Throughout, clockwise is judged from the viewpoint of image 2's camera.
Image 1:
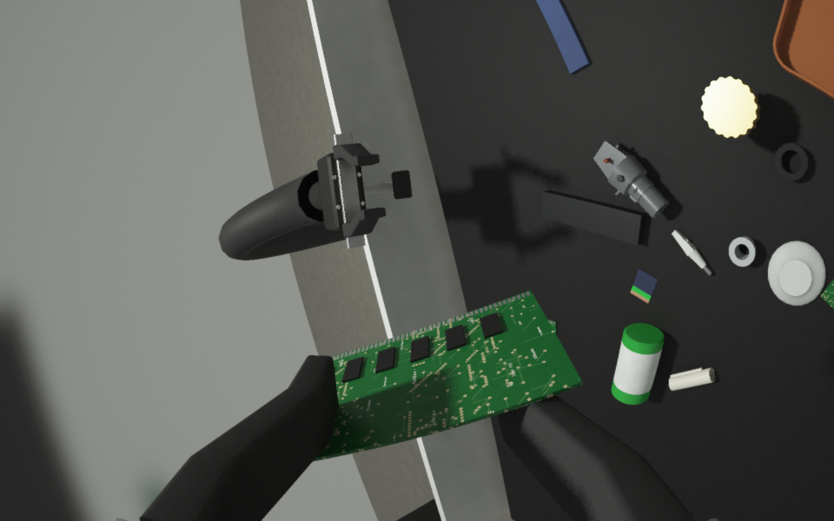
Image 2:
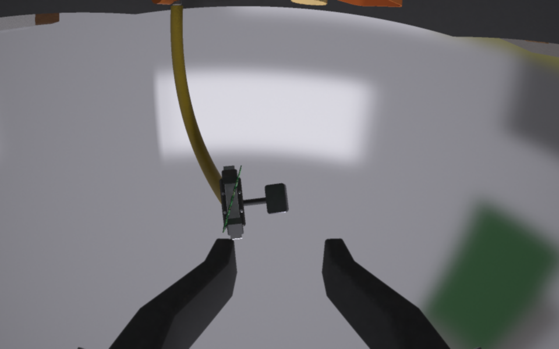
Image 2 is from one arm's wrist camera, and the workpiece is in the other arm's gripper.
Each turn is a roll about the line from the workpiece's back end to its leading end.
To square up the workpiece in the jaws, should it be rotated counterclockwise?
yes
